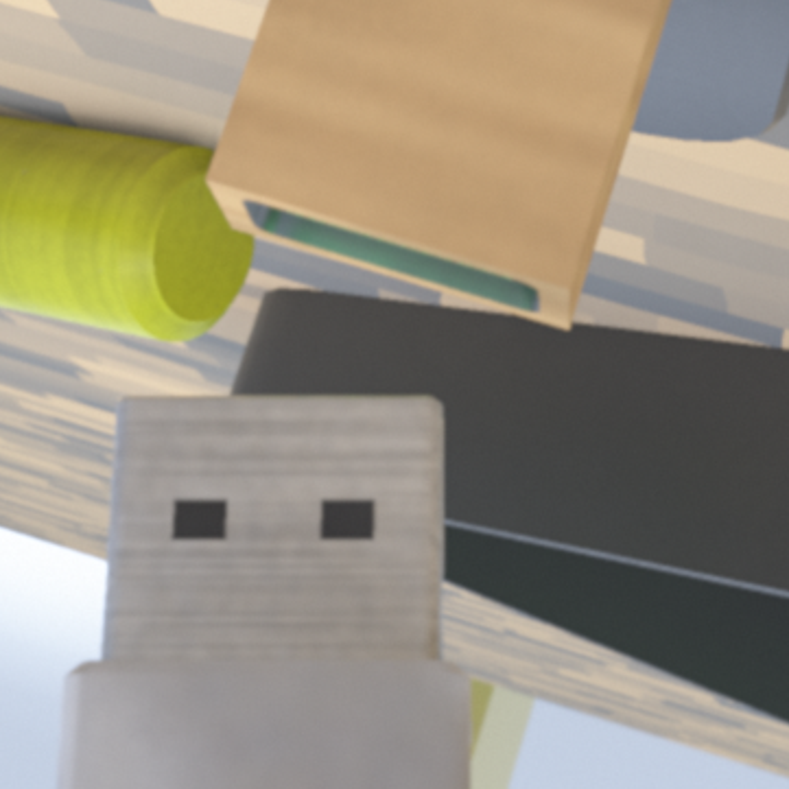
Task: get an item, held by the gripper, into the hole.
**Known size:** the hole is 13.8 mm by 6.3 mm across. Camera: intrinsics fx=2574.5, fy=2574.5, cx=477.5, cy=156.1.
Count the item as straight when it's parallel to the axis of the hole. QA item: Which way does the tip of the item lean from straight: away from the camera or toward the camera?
The tip leans 13.9° away from the camera.
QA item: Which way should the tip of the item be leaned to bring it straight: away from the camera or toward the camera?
The tip should be leaned 13.9° toward the camera.
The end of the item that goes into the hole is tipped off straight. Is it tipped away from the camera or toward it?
away
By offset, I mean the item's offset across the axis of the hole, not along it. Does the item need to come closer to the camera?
No.
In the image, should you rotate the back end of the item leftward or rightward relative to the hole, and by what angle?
Leftward, 15.8°
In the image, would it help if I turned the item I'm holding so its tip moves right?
Yes
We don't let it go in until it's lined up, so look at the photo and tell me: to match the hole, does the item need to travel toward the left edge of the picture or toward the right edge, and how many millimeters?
Toward the right edge, 2.3 mm
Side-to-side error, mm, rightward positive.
-2.3 mm
